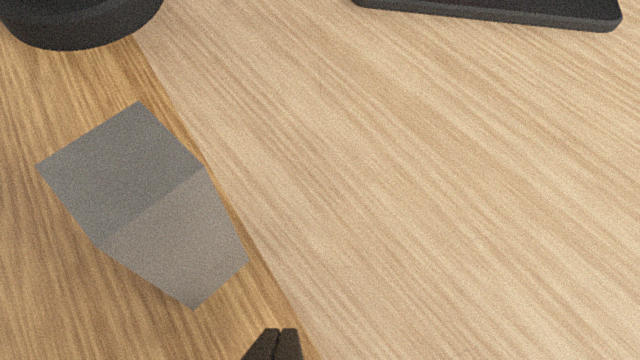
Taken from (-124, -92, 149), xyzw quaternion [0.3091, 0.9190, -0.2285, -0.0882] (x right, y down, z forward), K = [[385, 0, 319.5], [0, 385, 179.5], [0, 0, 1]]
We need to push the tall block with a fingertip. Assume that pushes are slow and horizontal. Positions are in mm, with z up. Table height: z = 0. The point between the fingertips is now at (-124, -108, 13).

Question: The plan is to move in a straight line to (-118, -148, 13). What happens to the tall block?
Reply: It slides along with almost no turn.
